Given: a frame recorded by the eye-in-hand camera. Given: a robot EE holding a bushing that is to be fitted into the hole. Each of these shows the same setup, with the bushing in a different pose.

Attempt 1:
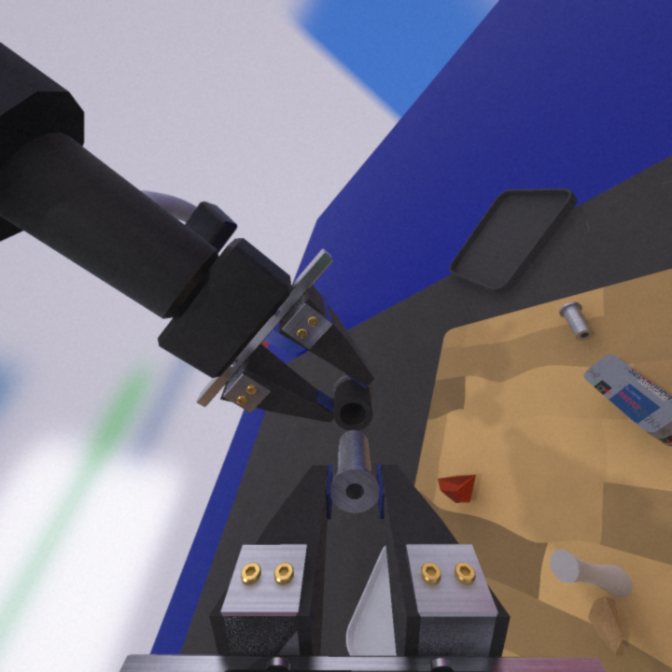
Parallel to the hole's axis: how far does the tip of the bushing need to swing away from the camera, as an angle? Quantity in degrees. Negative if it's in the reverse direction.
-7
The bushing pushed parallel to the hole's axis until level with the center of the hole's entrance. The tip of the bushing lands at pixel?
(353, 414)

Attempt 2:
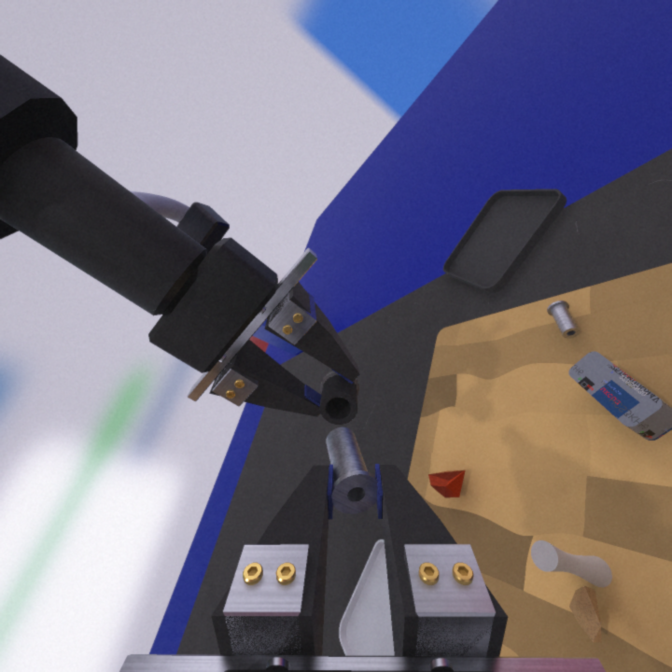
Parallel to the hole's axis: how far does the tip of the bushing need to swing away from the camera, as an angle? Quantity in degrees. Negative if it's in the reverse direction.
-1
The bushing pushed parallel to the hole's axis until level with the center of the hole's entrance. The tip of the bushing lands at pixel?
(342, 405)

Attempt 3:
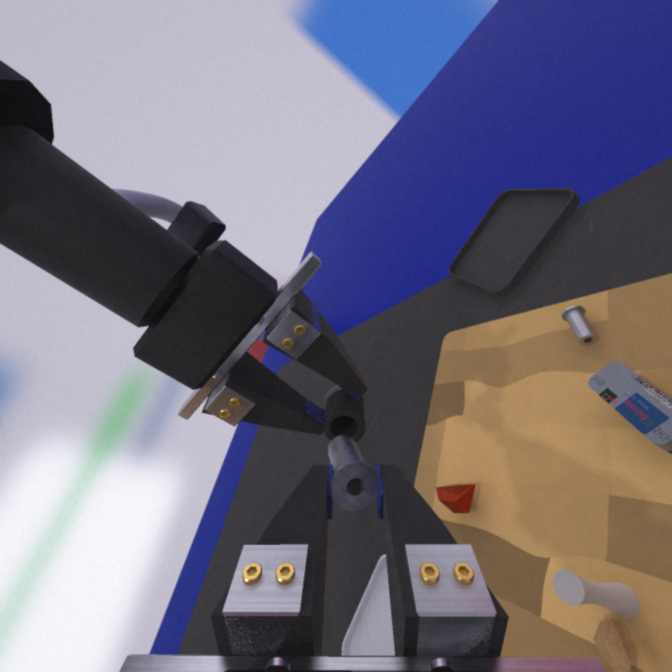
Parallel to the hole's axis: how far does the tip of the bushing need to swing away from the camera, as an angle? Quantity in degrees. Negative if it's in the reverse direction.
-15
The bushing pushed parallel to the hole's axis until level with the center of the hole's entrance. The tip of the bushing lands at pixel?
(342, 432)

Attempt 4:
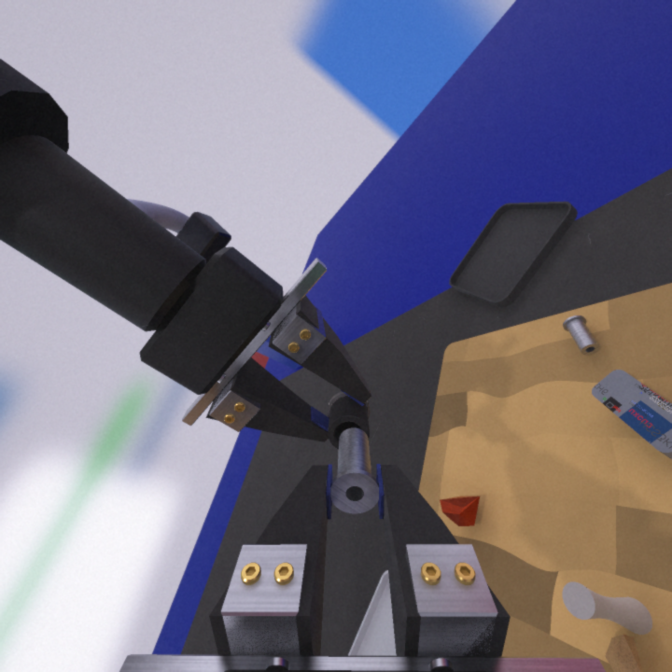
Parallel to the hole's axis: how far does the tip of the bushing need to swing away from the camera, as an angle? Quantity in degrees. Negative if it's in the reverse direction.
0
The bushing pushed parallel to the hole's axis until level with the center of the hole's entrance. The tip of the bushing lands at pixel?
(353, 427)

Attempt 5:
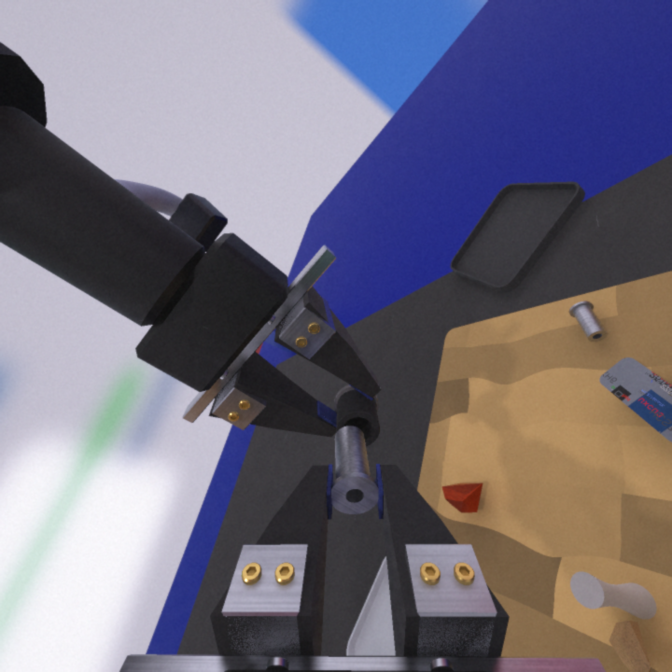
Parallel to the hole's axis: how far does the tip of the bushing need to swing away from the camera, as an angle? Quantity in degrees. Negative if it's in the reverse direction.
1
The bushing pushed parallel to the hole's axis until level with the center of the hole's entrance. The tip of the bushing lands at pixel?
(349, 429)

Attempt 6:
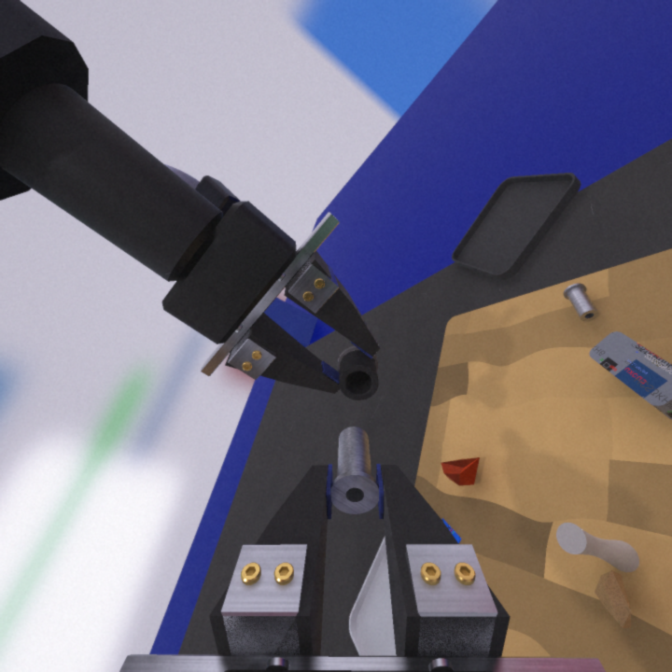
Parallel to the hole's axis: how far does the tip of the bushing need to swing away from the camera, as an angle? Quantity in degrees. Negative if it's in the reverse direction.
0
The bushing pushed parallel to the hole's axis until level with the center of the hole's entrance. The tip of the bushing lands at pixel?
(352, 406)

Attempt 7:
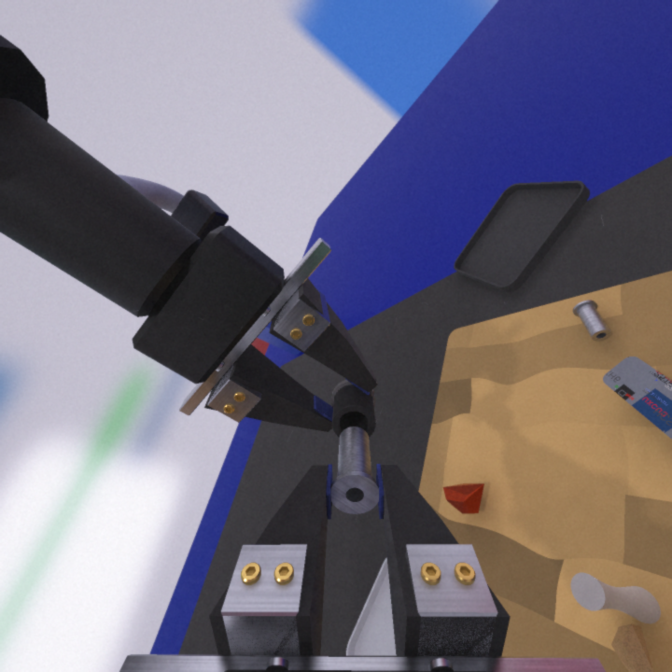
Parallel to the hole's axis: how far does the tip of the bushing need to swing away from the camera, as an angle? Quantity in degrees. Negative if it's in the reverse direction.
0
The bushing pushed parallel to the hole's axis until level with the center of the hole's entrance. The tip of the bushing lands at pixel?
(353, 430)

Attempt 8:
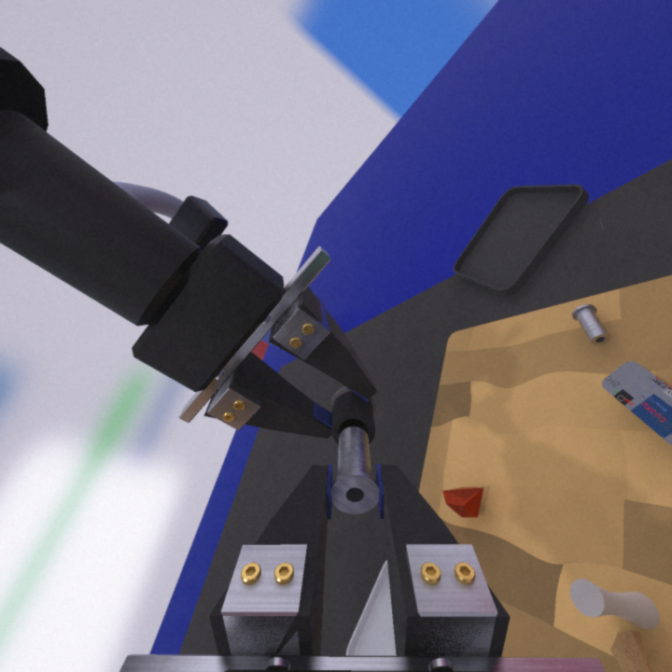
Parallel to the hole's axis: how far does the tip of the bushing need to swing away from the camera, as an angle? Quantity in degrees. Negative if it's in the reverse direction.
0
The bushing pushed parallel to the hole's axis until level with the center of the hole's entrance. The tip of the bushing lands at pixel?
(353, 432)
